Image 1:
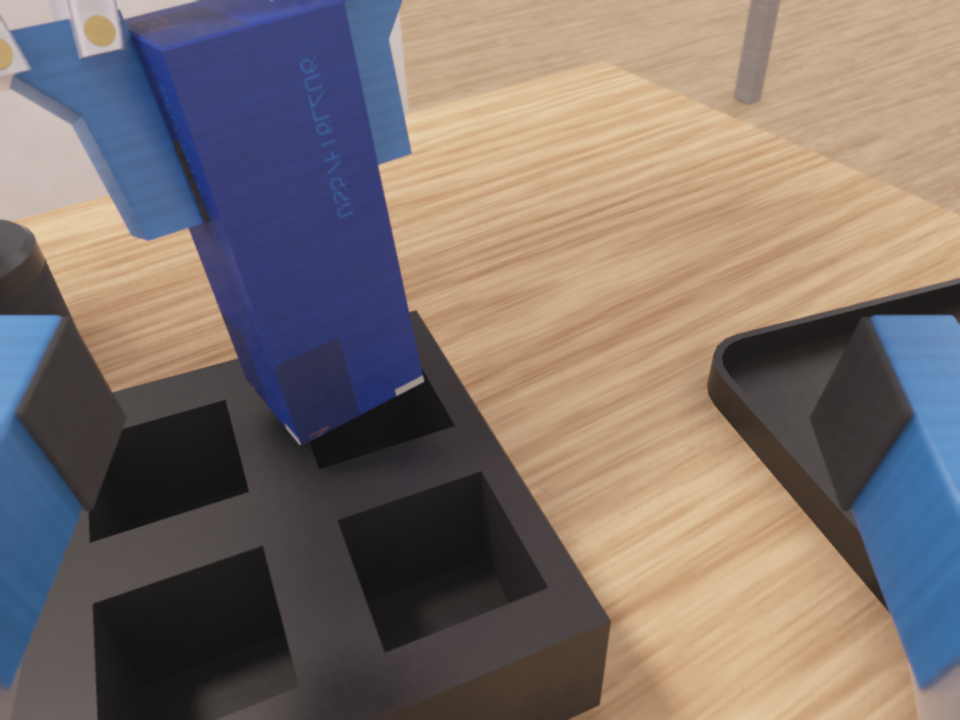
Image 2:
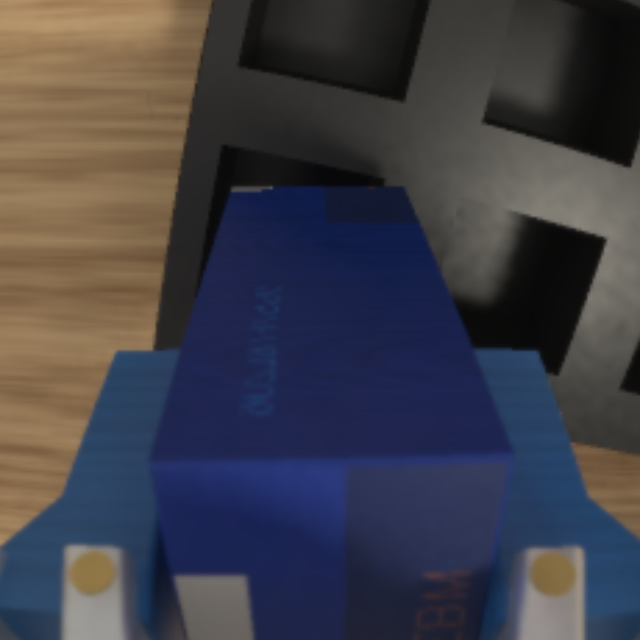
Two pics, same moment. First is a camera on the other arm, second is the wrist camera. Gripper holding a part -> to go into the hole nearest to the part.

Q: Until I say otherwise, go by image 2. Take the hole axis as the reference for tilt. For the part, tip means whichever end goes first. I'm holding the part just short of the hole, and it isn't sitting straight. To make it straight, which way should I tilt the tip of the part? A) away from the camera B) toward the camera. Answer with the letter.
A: A

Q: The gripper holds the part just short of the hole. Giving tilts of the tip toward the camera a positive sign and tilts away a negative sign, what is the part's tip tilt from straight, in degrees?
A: +5°

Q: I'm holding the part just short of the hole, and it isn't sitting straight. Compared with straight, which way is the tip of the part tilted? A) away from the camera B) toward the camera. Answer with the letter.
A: B

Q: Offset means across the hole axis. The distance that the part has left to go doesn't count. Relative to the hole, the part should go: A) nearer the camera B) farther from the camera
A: A

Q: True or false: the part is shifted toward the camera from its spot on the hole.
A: False

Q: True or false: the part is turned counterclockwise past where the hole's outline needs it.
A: True

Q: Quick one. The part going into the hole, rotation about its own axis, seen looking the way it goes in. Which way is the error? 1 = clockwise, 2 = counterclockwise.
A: 2

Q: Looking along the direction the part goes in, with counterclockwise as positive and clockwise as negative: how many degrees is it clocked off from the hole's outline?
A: 13°

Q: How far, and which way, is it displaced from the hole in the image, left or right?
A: 7 mm right

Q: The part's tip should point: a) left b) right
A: b
